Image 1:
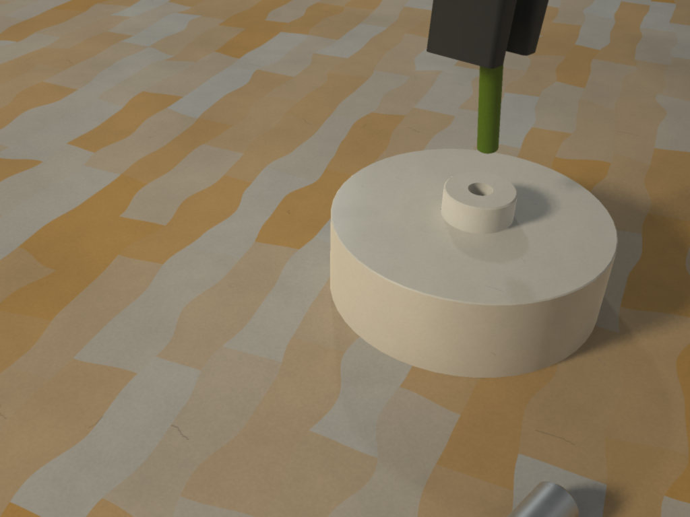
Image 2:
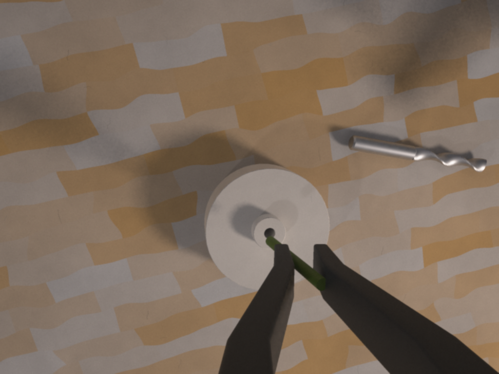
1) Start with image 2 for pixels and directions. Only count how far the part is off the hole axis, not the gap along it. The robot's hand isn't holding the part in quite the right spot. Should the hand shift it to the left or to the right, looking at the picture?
It should shift it to the right.

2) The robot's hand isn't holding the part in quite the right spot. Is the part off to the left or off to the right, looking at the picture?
It's off to the left.

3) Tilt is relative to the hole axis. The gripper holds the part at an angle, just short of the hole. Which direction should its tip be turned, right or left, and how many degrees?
Right, 11 degrees

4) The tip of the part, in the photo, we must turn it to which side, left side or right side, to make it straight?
right

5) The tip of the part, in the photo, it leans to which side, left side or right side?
left

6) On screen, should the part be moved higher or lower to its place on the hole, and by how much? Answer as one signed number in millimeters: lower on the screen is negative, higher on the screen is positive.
+1 mm
